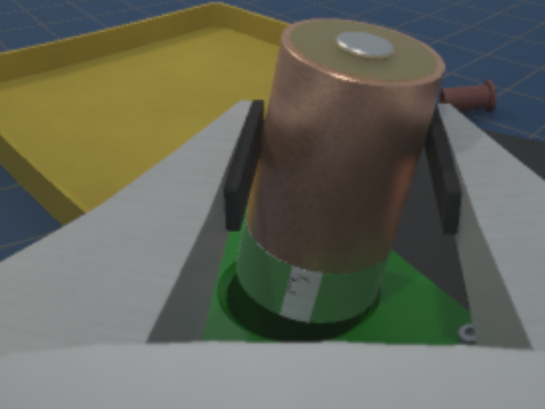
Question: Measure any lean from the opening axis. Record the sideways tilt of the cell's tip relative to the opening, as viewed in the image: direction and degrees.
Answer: Left, 11°
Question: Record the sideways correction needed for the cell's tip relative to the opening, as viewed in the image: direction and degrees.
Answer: Right, 11°
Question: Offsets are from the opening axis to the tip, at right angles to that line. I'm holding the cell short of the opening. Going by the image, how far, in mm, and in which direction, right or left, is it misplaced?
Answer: 2 mm, right
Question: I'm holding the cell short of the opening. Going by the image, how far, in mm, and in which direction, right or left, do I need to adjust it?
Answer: 2 mm, left
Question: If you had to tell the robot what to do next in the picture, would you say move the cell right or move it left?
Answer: I'd say move it left.
